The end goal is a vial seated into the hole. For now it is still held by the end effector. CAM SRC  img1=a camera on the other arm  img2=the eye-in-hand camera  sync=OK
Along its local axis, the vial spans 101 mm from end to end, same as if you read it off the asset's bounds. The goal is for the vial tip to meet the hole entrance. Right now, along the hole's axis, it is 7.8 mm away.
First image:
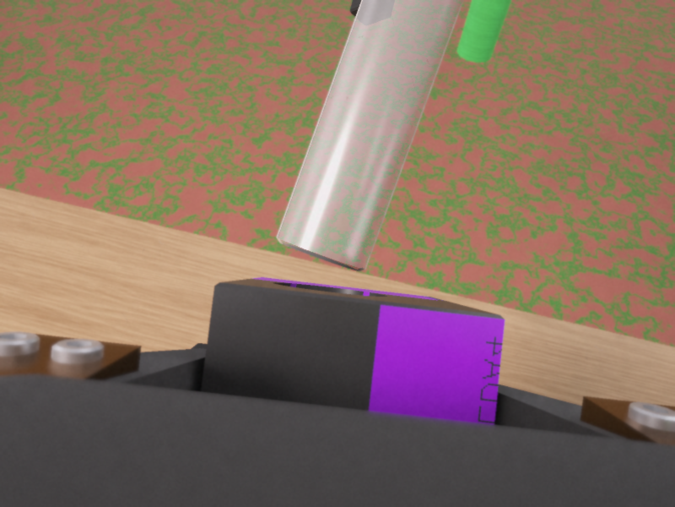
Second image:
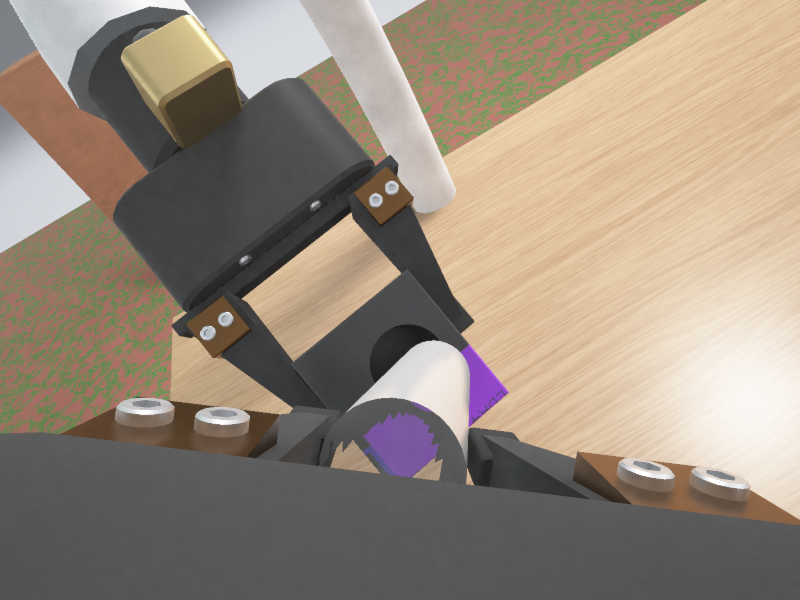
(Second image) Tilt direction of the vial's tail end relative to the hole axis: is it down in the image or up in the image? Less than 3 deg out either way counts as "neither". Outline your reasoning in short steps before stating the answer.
Leading end at [434, 375]
50 mm back along its center line: [420, 406]
If it were straight, that would be at [462, 387]
The difference has a component of 19.2 px down in the image
At about 3.91 px/mm, that's 19.2 / 3.91 = 4.9 mm
Its tail end leans asin(4.9 / 50) = 6° that way, so its leading end points up in the image
Answer: Down
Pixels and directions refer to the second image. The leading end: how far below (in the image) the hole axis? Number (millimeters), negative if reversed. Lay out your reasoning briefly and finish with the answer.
Leading end at [434, 375], hole at [408, 362]
Gap along the axis ≈ 7.8 mm
Pushed straight in, it lands at [431, 374]
Its miss has a component of 11.8 px down in the image
Scale that way ≈ 2.77 px/mm
Offset = 11.8 / 2.77 = 4.3 mm
Answer: 4.3
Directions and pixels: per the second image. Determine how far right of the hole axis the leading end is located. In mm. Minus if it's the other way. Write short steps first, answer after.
Leading end at [434, 375], hole at [408, 362]
Gap along the axis ≈ 7.8 mm
Pushed straight in, it lands at [431, 374]
Its miss has a component of 22.5 px right
Scale that way ≈ 2.73 px/mm
Offset = 22.5 / 2.73 = 8.2 mm
Answer: 8.2
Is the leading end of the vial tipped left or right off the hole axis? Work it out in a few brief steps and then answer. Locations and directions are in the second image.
Leading end at [434, 375]
50 mm back along its center line: [420, 406]
If it were straight, that would be at [462, 387]
The difference has a component of 41.3 px left
At about 3.83 px/mm, that's 41.3 / 3.83 = 10.8 mm
Its tail end leans asin(10.8 / 50) = 12° that way, so its leading end points right
Answer: Right
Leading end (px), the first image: [320, 256]
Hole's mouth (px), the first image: [330, 289]
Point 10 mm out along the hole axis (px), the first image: [335, 248]
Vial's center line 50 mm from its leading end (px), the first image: [385, 76]
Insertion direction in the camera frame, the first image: [-0.12, 0.99, -0.04]
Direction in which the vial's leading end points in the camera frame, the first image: [-0.34, 0.94, 0.02]
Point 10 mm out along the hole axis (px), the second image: [411, 364]
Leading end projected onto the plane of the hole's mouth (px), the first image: [316, 286]
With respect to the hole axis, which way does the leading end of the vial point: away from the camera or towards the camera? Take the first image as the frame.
Away
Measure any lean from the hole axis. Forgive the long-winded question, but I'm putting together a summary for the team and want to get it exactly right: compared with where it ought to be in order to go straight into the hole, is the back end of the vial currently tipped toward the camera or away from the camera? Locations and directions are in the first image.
Toward
